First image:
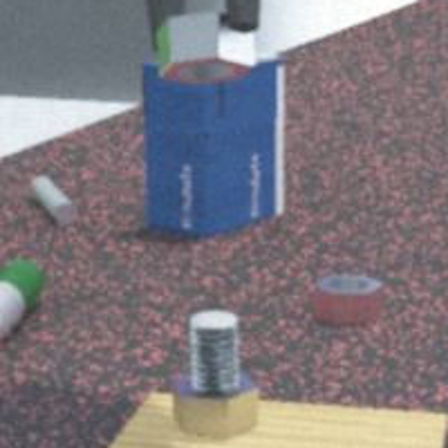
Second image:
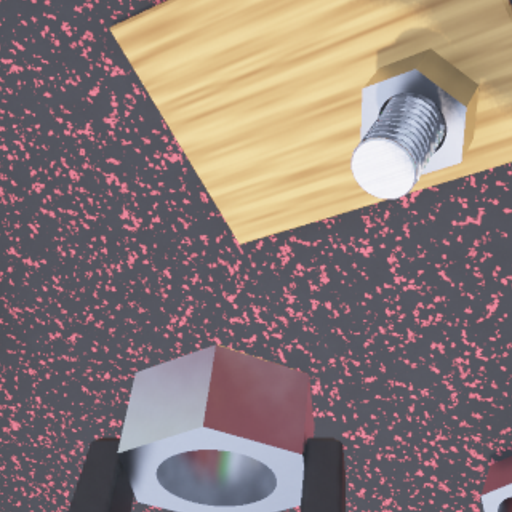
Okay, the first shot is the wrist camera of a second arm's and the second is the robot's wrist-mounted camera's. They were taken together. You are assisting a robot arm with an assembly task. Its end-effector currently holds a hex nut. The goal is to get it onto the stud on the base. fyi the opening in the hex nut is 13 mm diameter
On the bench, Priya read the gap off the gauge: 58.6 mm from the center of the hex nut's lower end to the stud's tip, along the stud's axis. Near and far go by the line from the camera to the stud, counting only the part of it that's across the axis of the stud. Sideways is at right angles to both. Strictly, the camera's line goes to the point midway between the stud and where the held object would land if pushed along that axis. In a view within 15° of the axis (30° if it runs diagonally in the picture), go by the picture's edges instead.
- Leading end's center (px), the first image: (206, 71)
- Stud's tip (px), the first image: (214, 318)
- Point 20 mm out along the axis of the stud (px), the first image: (212, 238)
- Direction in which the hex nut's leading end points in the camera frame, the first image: [0.05, 1.00, 0.00]
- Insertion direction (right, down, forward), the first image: [0.01, 0.92, 0.39]
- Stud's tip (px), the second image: (383, 170)
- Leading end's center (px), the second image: (228, 398)
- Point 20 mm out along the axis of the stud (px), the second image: (342, 232)
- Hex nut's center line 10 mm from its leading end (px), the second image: (217, 477)
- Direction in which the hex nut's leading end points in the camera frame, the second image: [0.00, -0.74, 0.67]
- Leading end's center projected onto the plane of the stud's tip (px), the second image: (383, 164)
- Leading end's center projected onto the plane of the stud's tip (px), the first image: (211, 319)
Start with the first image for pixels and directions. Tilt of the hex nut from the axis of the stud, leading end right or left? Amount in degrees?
Right, 2°
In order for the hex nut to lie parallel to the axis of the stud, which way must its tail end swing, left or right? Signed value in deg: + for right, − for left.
2
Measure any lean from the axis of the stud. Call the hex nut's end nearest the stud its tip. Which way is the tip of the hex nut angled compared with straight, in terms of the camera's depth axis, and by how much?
Toward the camera, 23°
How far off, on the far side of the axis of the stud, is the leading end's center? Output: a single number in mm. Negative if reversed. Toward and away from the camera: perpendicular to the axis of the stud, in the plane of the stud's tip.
-1
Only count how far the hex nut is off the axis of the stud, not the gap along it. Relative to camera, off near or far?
Near
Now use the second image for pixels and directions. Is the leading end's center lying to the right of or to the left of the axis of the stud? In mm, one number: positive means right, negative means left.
-1
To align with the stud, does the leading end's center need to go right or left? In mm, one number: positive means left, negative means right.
-1
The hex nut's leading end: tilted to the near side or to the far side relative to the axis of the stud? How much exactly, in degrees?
Near side, 6°
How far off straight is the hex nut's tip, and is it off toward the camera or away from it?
6°, toward the camera
